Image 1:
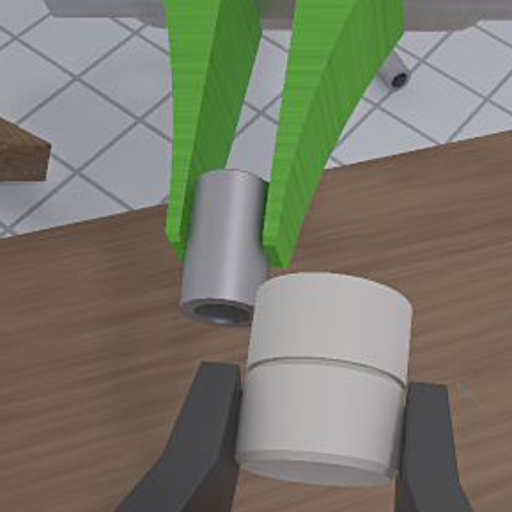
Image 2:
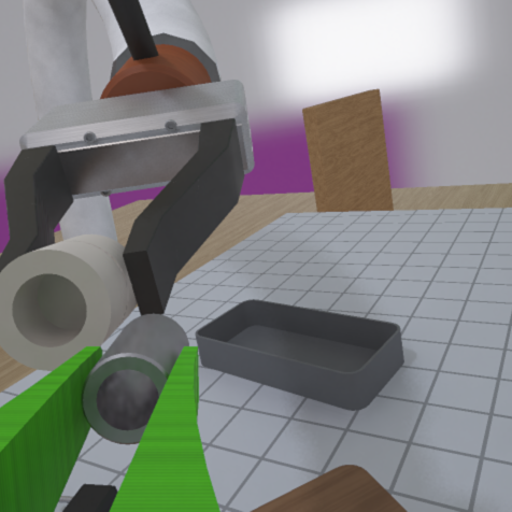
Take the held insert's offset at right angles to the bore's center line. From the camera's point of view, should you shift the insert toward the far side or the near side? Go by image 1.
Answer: The near side
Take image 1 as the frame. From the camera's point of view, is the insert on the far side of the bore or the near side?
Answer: The far side
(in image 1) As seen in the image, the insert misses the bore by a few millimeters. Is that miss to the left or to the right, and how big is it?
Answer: To the left, 20.1 mm
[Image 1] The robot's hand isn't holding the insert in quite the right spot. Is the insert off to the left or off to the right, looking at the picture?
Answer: It's off to the left.
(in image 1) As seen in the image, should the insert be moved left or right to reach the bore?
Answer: Right
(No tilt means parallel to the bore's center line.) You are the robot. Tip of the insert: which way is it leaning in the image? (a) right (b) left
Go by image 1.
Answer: a
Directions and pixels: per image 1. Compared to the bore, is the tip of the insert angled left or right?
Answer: Right.
